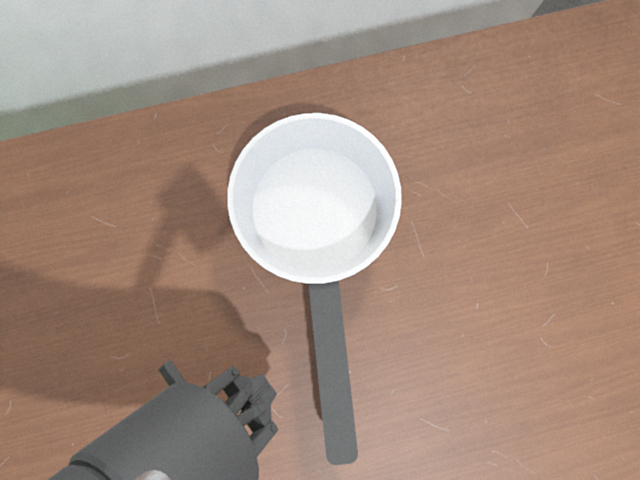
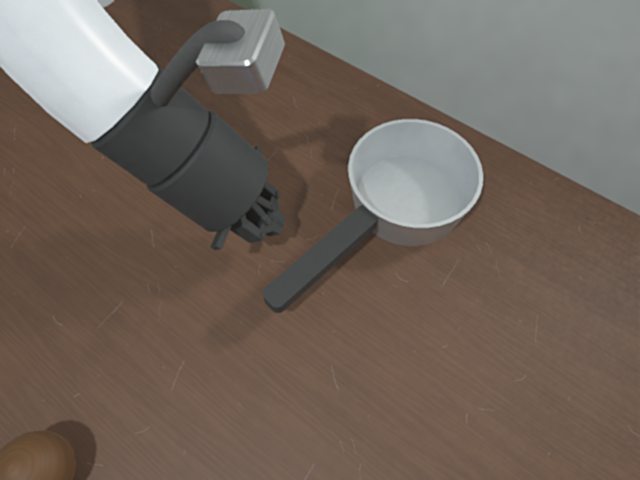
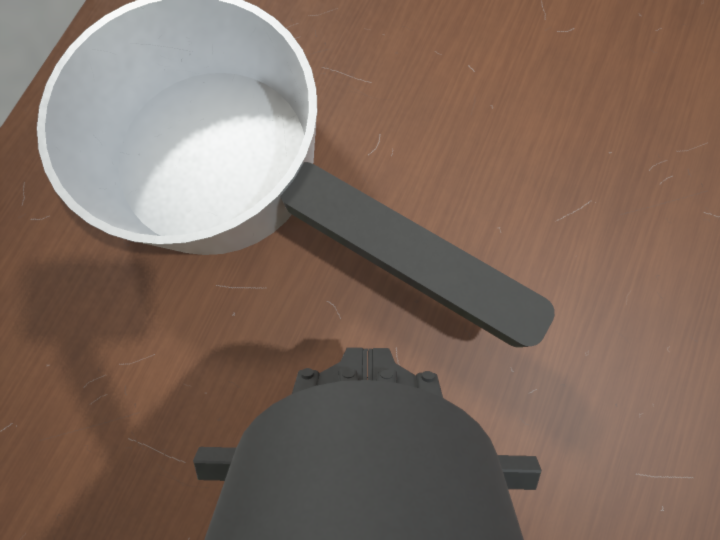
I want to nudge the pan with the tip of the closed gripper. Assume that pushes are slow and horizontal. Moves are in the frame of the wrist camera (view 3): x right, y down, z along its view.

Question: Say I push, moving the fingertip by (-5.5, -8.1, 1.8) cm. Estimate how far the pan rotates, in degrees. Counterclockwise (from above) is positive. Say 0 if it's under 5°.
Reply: 0
